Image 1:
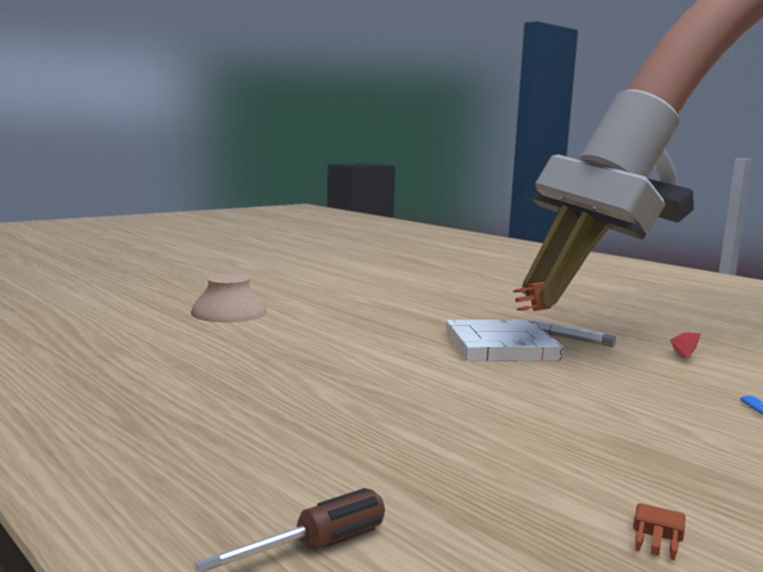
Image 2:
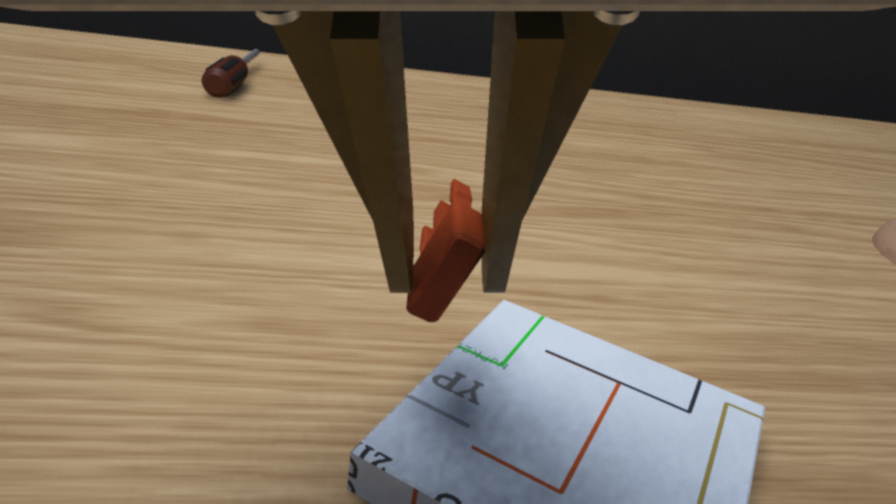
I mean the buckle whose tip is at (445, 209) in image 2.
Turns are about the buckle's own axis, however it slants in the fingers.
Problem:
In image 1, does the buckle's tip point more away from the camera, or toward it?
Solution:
toward
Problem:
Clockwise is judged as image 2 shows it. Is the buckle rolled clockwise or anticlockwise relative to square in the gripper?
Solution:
clockwise
